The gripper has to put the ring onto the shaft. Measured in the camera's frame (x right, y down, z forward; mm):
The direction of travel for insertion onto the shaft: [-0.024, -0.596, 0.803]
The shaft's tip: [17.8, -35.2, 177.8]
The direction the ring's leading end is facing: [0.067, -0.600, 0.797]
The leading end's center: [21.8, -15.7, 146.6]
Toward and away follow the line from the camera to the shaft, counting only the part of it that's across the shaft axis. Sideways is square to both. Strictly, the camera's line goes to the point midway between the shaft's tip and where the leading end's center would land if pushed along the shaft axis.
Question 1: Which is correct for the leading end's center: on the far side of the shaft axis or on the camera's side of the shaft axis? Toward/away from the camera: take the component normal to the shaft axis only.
camera's side

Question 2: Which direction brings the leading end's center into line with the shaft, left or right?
left

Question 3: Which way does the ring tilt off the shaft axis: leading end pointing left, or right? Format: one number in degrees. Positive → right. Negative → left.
5.1
